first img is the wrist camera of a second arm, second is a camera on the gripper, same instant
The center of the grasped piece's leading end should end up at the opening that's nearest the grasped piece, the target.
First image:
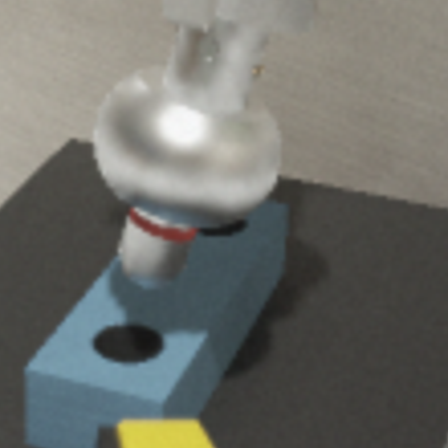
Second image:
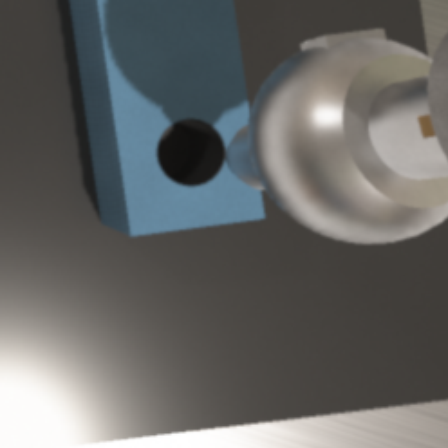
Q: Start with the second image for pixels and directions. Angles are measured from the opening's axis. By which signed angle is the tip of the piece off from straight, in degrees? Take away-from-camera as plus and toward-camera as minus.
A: -10.0°

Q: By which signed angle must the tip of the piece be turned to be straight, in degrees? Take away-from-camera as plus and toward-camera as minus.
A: +10.0°

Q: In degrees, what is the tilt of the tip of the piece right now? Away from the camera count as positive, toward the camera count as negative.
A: -10.0°

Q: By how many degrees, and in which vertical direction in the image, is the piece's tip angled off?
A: 12.3° down

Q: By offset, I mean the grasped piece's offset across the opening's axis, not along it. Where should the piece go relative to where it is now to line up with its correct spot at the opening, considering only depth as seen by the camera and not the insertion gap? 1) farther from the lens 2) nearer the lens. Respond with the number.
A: 2
